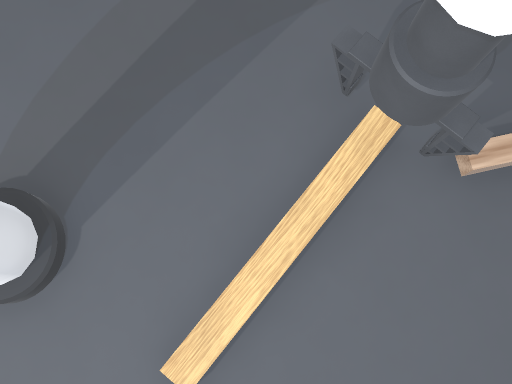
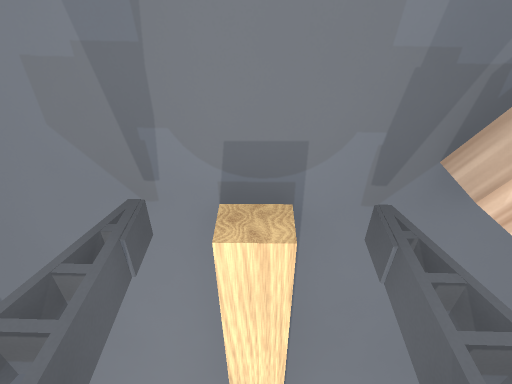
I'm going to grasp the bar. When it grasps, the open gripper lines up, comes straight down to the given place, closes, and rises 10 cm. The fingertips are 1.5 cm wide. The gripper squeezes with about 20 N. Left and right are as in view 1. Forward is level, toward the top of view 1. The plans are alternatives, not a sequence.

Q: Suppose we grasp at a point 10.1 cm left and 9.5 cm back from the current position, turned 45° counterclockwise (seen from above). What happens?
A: A finger hits the bar on the way in.

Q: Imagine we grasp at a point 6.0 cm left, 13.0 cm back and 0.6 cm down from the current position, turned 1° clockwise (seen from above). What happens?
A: A finger hits the bar on the way in.

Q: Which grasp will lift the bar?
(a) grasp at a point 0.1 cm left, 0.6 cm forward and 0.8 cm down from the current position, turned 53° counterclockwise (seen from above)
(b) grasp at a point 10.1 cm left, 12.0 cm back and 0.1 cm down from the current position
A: (b)

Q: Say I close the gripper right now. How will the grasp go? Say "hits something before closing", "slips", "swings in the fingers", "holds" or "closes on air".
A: holds

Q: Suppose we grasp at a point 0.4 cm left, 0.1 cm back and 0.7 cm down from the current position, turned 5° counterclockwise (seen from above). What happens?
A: It's held firmly, and lifts cleanly.

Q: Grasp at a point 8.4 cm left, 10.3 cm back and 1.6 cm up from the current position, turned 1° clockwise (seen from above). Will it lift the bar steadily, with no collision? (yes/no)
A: no

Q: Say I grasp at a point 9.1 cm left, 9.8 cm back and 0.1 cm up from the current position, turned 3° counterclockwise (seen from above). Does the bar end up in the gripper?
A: Yes.

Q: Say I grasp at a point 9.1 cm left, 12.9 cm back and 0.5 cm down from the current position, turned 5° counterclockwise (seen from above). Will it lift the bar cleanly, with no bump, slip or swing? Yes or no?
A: Yes

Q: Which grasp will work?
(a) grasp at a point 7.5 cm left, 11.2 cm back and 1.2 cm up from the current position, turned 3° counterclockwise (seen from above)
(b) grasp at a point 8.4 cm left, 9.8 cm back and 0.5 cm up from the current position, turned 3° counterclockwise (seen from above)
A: (b)
